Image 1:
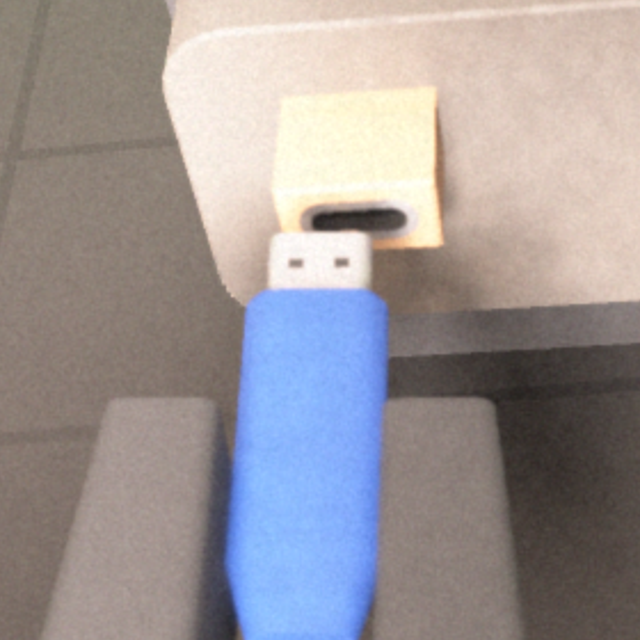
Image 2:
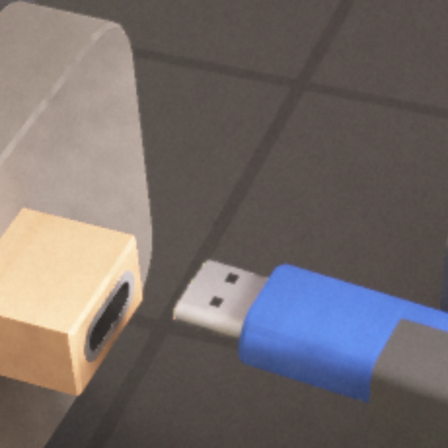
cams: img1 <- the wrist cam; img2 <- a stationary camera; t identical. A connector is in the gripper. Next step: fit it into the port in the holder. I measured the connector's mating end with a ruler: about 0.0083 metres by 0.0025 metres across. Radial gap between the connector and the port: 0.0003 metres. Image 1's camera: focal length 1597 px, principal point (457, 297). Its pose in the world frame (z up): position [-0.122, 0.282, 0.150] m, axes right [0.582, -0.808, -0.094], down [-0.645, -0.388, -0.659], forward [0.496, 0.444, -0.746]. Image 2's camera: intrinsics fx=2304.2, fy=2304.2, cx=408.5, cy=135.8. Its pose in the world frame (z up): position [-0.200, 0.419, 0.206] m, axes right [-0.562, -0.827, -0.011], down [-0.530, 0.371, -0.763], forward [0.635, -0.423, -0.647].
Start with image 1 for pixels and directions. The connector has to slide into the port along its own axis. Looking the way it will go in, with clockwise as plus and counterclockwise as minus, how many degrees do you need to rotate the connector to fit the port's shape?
-5.4°

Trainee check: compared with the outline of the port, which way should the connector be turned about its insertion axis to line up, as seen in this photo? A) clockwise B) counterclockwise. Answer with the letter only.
B

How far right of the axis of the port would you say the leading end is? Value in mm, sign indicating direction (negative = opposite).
-3.1

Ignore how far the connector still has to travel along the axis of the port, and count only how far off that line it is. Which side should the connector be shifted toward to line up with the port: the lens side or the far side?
the far side

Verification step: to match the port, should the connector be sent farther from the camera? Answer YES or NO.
YES

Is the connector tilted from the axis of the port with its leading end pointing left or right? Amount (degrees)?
Left, 1.3°

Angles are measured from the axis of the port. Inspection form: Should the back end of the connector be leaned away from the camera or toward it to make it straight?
The back end should be leaned 4.4° toward the camera.

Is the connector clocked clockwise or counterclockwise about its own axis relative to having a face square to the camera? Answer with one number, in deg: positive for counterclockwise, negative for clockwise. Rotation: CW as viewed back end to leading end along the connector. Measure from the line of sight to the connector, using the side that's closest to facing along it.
5.7
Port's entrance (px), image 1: (359, 220)
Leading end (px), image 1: (321, 240)
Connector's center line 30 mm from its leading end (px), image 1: (304, 571)
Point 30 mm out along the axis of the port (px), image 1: (341, 499)
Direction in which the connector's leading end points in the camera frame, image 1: [-0.01, -0.80, 0.60]
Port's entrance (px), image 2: (109, 315)
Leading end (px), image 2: (190, 290)
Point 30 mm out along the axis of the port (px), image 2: (400, 392)
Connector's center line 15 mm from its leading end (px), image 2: (341, 337)
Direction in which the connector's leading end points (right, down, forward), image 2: [-0.94, -0.27, 0.21]
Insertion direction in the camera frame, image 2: [-0.94, -0.22, 0.27]
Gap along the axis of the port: 9.9 mm
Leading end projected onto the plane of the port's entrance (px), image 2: (94, 265)
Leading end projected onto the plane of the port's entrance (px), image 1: (328, 156)

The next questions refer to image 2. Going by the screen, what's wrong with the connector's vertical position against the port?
It's high

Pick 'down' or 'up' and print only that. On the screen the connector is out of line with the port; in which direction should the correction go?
down
